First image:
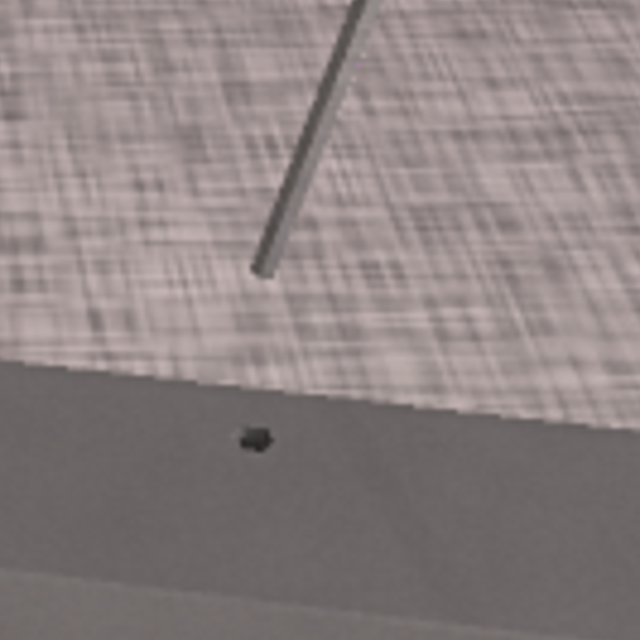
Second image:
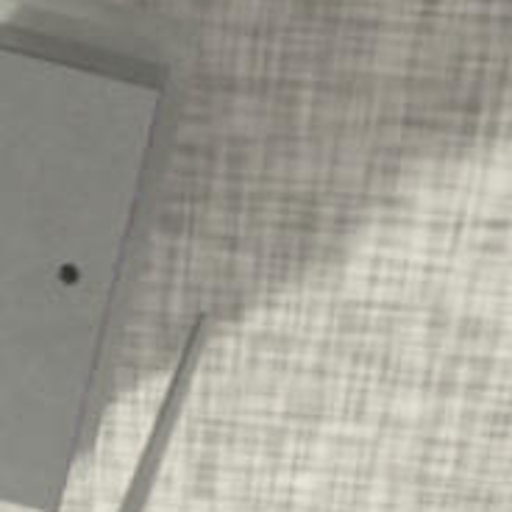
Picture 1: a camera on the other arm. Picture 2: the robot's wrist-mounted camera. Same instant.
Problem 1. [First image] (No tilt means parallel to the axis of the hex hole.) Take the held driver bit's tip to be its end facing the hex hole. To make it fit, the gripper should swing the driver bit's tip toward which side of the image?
Right
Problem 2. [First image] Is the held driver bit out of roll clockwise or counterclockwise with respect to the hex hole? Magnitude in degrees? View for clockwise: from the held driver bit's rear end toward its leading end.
Unclear from this view: somewhere between 2 degrees counterclockwise and 38 degrees counterclockwise. I'd look again from closer, or from another side.
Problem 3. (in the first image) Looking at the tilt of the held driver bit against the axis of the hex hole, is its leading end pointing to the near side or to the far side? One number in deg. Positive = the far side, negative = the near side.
6
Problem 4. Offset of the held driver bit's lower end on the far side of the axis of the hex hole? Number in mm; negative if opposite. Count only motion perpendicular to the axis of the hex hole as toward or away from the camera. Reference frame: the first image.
24
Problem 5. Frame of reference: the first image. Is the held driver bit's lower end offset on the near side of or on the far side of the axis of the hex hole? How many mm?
far side, 24 mm
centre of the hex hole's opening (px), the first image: (254,438)
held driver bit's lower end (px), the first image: (262,270)
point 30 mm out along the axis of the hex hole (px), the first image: (307,201)
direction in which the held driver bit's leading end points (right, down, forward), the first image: [-0.09, 0.63, 0.77]
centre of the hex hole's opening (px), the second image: (69,274)
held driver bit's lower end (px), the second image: (206,318)
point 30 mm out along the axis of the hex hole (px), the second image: (41,339)
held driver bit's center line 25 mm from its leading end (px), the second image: (179,386)
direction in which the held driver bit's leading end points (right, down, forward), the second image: [0.23, -0.52, 0.82]
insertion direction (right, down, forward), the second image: [0.10, -0.47, 0.87]
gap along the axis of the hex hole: 2 mm
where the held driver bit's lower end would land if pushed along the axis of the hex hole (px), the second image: (206,314)
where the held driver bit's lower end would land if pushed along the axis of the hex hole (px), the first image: (259,283)
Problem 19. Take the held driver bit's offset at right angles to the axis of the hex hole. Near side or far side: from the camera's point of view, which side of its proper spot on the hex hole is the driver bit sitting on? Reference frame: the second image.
Far side
